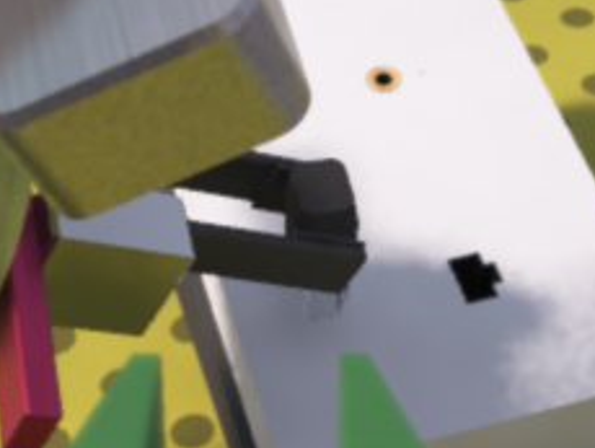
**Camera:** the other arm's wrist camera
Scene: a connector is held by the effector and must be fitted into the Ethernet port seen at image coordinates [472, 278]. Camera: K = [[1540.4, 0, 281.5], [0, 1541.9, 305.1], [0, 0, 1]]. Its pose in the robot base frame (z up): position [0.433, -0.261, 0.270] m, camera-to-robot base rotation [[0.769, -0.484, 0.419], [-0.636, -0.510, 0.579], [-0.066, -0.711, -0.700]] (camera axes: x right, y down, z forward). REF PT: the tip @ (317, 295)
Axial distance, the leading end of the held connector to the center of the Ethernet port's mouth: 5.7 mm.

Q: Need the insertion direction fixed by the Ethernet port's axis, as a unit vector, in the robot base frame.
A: [0.07, 0.16, -0.98]
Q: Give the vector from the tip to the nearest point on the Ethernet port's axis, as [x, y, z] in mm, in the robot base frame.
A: [29.5, -14.2, -0.2]
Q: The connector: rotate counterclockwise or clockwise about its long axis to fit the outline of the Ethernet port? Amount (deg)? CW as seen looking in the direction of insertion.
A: counterclockwise, 4°
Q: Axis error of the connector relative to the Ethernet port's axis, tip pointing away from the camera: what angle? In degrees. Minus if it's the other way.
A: 0
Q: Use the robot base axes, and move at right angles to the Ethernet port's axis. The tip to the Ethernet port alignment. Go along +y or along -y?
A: -y
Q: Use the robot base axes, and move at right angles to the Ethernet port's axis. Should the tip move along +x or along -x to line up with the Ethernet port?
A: +x
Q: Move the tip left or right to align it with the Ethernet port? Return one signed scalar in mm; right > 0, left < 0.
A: +31
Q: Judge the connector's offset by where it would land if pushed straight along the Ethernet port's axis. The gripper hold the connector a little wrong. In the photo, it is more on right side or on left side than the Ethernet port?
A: Left side
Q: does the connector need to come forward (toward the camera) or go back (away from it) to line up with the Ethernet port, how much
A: back, 11 mm
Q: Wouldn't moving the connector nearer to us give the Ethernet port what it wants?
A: No
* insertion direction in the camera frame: [0.02, 0.58, 0.81]
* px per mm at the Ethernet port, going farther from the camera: 3.9
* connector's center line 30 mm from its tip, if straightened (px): (317, 199)
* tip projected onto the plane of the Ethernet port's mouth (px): (317, 312)
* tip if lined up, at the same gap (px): (475, 261)
